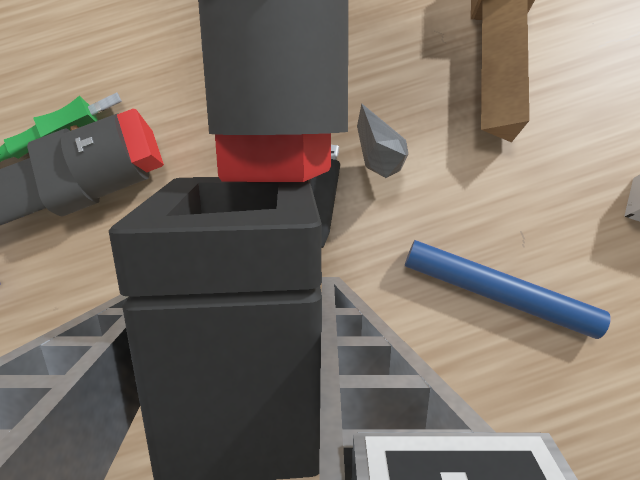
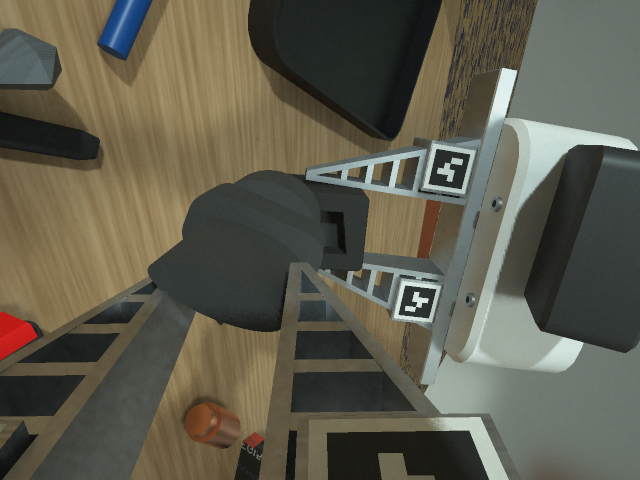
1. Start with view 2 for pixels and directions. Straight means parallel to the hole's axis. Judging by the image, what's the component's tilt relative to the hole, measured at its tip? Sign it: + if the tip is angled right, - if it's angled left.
3°

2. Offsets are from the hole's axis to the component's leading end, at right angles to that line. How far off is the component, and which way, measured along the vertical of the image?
8.5 mm toward the top

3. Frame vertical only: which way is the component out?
Toward the top

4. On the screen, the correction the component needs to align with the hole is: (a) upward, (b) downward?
(b) downward

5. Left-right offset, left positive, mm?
11.2 mm

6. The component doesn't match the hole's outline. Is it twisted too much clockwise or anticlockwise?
clockwise

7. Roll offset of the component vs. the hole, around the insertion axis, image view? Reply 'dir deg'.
cw 20
